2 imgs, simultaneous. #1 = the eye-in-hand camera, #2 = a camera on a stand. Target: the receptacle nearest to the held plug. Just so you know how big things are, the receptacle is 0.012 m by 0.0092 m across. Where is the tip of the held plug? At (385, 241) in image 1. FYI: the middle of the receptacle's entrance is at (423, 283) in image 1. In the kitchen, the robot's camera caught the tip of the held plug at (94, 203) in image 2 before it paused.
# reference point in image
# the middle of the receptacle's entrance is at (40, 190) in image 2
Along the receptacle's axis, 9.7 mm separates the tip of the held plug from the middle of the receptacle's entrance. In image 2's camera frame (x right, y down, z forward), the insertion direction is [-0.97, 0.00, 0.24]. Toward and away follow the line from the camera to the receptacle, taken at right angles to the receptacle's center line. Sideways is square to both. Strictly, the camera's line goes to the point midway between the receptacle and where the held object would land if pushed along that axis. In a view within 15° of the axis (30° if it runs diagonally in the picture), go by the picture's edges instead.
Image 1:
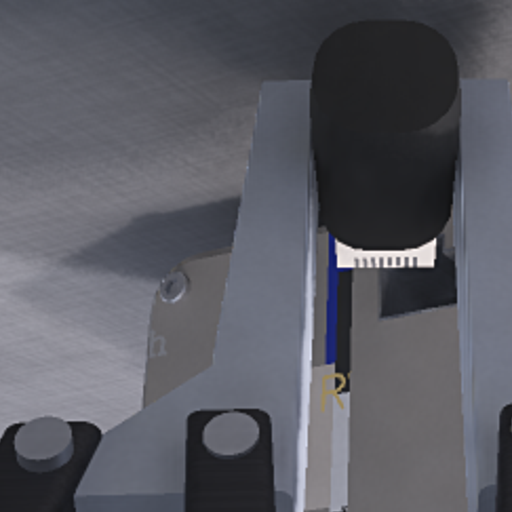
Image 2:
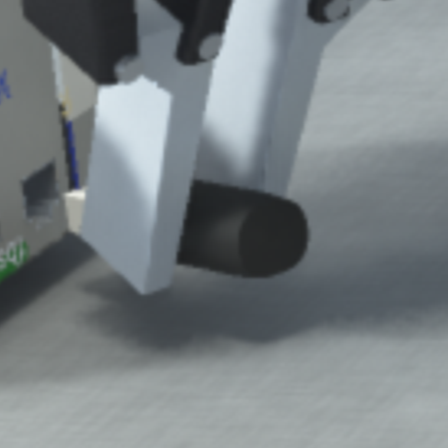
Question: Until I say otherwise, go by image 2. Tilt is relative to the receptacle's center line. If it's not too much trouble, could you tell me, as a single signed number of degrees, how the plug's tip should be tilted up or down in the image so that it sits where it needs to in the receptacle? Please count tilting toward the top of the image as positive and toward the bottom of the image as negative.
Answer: -6°
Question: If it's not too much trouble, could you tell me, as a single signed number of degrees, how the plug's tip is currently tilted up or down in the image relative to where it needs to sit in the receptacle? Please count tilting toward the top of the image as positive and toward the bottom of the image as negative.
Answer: +6°
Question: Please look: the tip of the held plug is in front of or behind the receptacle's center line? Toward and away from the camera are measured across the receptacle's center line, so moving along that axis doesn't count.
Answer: behind
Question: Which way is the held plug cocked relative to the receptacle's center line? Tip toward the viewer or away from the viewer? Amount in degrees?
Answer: away, 28 degrees
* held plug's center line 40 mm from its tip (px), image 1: (385, 111)
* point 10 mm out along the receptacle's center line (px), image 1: (385, 257)
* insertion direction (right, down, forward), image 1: [0.41, 0.46, 0.79]
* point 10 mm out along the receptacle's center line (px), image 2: (94, 191)
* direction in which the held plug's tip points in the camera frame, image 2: [-0.74, -0.08, 0.67]
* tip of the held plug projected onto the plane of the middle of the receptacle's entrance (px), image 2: (42, 202)
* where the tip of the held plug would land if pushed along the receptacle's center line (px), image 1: (422, 267)
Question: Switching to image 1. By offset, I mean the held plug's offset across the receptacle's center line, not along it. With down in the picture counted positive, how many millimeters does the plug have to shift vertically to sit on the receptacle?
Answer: 1.6 mm
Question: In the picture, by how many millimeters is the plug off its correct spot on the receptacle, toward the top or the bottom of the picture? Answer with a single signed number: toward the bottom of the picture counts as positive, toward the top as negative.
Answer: -1.6 mm
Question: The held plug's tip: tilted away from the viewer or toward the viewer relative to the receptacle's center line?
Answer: away
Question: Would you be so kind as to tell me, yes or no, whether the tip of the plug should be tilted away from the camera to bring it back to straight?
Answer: No
